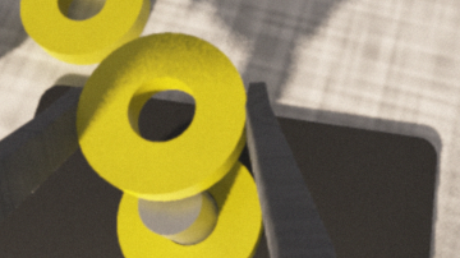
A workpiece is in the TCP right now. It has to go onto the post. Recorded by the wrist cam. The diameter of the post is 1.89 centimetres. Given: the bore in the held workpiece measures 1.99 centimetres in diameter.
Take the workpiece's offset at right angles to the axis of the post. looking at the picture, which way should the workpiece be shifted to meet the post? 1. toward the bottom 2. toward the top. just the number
1
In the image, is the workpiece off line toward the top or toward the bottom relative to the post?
Toward the top
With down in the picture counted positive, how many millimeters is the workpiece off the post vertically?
-24.7 mm
